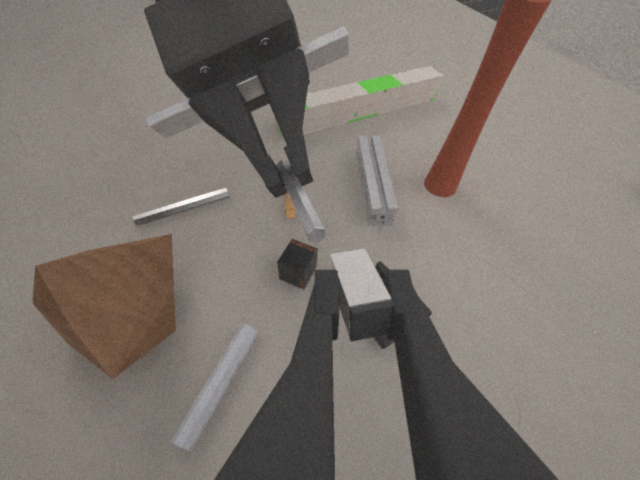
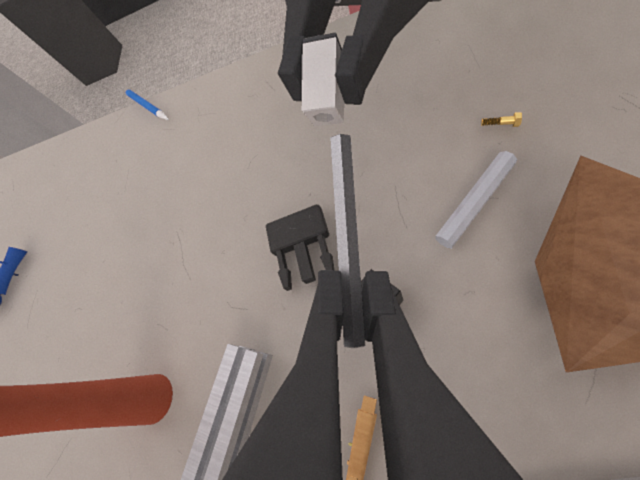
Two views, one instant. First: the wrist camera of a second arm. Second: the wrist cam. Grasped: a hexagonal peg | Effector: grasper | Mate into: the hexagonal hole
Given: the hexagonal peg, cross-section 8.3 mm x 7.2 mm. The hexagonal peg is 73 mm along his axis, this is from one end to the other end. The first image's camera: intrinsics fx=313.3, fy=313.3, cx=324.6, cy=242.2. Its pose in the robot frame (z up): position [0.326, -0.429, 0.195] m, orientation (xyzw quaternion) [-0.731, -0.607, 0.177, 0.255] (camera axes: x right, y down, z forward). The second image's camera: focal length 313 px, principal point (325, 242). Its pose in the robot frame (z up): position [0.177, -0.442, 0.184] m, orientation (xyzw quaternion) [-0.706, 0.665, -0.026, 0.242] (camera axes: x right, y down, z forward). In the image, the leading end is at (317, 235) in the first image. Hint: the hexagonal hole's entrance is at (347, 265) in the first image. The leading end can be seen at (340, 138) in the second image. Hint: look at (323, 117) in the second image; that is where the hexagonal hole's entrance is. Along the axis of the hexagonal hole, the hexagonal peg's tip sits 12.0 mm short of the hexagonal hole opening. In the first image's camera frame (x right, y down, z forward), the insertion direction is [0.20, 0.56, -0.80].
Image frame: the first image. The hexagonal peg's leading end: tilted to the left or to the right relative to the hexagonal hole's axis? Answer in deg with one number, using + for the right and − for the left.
+4
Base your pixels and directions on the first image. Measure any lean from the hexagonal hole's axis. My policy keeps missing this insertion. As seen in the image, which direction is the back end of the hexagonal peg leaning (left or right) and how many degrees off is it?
Left, 4 degrees
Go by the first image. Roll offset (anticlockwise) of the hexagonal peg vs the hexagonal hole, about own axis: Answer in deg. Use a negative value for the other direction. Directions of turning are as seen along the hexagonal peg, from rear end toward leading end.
-10
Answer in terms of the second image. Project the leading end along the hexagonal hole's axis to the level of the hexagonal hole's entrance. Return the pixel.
(341, 105)
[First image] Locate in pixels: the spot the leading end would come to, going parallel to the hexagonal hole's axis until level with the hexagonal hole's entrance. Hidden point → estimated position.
(323, 253)
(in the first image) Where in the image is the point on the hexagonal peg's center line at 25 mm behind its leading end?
(302, 205)
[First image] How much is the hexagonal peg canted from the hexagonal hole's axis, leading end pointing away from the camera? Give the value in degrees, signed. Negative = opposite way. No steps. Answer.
+2
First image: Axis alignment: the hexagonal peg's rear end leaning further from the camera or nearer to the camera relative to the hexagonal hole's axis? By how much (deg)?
2 deg nearer
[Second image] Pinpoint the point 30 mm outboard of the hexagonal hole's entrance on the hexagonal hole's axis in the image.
(322, 192)
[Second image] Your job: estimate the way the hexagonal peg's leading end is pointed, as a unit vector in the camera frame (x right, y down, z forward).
[-0.06, -0.99, 0.09]
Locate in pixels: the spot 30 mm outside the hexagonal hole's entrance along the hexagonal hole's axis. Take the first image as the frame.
(330, 225)
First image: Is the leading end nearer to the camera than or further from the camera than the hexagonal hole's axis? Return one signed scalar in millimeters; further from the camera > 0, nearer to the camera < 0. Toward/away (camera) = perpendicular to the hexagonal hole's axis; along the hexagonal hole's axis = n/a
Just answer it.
-9.8
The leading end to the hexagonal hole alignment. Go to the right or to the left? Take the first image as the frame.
Right
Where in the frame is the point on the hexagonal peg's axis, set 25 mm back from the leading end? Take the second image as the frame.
(345, 206)
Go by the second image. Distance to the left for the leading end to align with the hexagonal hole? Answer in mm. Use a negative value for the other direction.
+6.6
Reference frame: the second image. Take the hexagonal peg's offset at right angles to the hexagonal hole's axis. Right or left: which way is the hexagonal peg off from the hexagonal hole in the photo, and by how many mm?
Right, 6.6 mm
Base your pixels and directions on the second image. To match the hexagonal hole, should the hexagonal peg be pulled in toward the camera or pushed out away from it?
Pushed out
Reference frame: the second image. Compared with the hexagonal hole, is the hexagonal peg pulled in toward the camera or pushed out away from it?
Pulled in
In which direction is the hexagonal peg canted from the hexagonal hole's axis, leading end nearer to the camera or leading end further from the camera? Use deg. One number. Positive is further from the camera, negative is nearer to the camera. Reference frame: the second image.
+2
